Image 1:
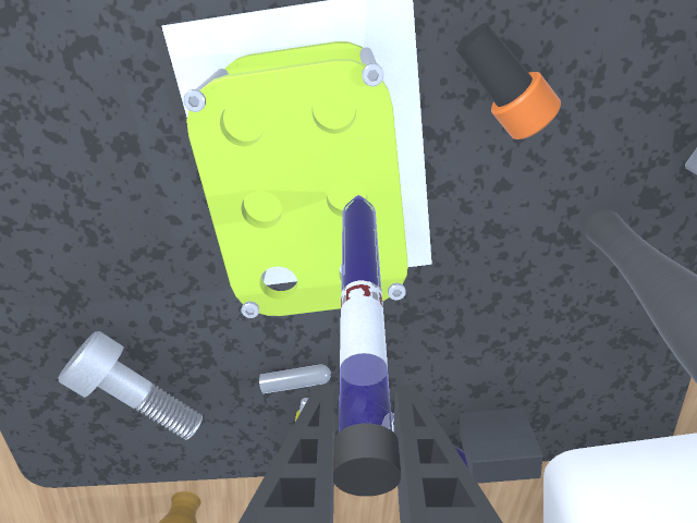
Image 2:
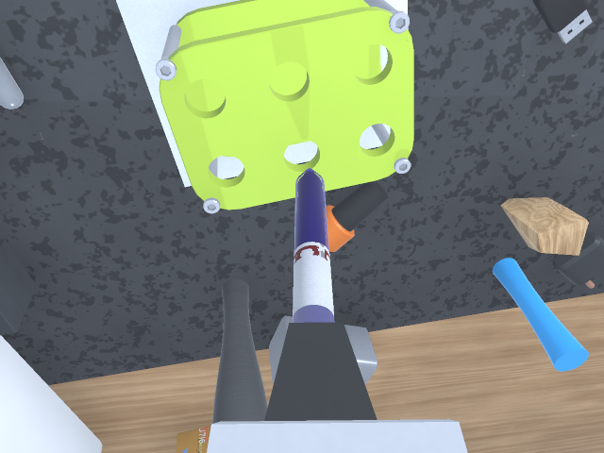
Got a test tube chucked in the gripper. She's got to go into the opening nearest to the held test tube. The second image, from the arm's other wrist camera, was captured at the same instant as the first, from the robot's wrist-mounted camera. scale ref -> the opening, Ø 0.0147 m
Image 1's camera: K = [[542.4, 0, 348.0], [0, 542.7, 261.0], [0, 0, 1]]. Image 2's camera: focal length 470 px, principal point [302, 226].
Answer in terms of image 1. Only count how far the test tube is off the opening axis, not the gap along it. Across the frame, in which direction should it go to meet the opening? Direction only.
left
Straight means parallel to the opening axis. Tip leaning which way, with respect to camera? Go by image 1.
Toward the camera.
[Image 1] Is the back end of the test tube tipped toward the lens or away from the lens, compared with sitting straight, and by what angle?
Away from the lens, 8°
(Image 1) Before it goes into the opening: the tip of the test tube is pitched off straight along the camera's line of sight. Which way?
Toward the lens
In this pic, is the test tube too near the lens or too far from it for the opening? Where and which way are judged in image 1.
Too near
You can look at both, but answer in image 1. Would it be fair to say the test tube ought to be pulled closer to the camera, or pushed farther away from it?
pushed
